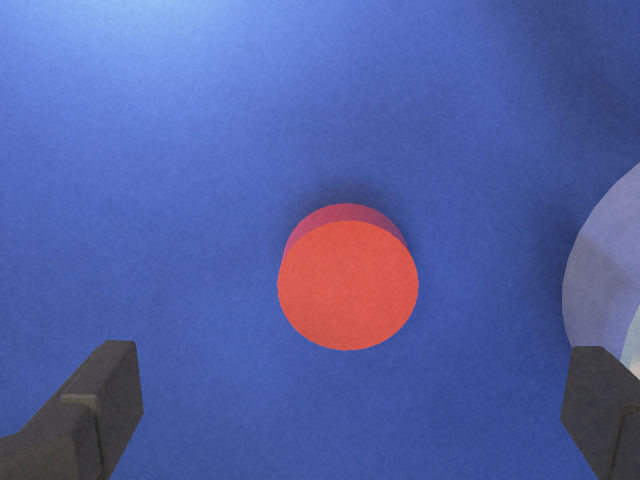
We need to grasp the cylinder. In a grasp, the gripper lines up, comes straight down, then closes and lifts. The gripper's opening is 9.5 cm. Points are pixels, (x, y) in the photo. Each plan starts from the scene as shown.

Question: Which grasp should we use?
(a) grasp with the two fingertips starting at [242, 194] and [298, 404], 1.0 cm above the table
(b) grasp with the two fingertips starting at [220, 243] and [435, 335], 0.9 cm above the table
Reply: (b)

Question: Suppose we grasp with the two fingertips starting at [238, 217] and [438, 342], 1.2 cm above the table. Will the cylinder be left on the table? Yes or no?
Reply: No

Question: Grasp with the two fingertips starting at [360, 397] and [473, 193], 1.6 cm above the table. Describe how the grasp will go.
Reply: It slips out as the fingers close.

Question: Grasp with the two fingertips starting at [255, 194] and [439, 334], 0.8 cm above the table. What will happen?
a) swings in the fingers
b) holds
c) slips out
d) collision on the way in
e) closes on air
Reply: b

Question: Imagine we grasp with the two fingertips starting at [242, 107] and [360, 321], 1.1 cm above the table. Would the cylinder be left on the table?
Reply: Yes

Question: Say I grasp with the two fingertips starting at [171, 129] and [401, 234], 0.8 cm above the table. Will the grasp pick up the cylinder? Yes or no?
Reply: No

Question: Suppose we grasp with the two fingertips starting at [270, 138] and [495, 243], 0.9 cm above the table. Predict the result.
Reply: A finger hits the pan on the way in.

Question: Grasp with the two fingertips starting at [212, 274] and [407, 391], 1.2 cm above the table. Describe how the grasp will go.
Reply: It slips out as the fingers close.

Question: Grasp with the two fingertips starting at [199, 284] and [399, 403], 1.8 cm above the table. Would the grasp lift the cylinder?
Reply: No
